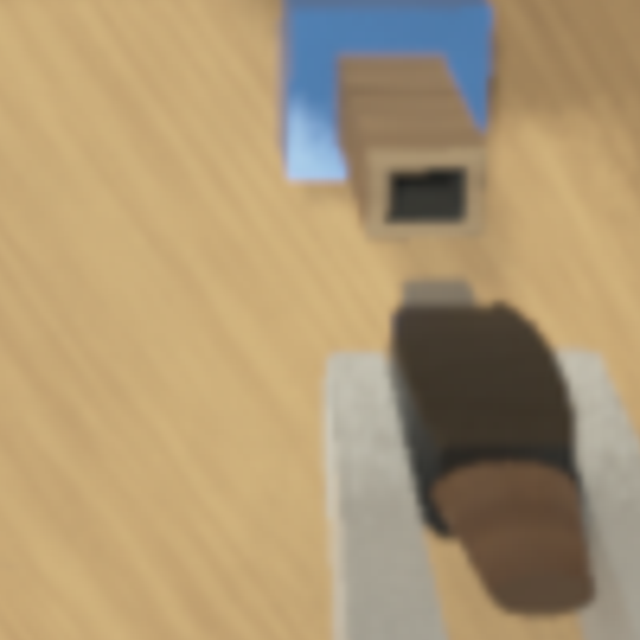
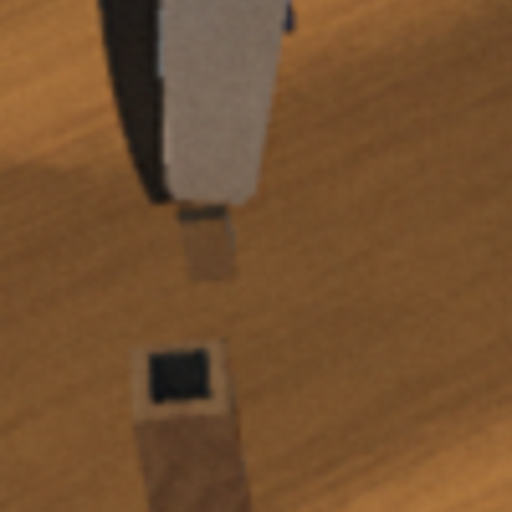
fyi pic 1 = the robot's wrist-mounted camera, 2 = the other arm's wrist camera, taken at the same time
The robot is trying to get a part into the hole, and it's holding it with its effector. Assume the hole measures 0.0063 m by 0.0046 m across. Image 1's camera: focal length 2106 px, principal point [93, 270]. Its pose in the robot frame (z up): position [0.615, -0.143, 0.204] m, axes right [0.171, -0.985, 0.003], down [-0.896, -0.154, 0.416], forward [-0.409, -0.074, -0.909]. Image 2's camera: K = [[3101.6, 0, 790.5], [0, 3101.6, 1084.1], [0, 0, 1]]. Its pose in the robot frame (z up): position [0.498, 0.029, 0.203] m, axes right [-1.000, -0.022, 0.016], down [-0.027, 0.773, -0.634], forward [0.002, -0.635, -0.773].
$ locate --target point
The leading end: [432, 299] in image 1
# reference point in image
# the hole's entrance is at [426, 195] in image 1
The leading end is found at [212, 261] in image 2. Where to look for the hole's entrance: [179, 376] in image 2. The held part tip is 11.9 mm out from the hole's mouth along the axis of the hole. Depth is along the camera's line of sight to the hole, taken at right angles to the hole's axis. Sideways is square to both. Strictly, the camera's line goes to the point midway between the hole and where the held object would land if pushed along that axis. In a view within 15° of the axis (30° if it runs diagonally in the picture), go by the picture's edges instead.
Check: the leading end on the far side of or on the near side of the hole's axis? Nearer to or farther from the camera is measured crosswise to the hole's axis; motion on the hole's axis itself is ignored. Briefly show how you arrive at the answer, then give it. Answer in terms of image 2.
Image 2: leading end at [212, 261], hole at [179, 376]
Image 1: leading end at [432, 299], hole at [426, 195]
Let g be the gap along the axis, d the offset away from image 2's camera, and s the offset to the right in image 2
s ≈ 4.2 mm
In image 2 it looks 8.7 mm out along the axis: 0.8 g + 0.6 d - 0.01 s = 8.7
In image 1 it looks -2.6 mm across the axis (right is positive): 0.95 d - 0.33 s = -2.6
Solving: g = 11.9 mm, d = -1.3 mm
So: Near side
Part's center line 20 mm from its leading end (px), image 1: [474, 411]
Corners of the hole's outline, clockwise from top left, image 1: [390, 171], [465, 170], [462, 219], [388, 220]
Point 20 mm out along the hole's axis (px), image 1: [464, 295]
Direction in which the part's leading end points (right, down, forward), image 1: [0.00, -0.39, 0.92]
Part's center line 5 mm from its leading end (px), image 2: [202, 209]
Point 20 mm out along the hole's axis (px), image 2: [145, 172]
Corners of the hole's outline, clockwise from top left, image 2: [150, 355], [204, 350], [208, 396], [153, 401]
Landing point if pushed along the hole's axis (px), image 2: [230, 379]
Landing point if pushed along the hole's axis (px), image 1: [411, 241]
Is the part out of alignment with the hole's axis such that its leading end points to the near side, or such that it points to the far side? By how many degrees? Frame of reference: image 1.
1° to the far side
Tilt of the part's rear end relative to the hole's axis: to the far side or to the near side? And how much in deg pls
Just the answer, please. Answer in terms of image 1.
1° to the near side
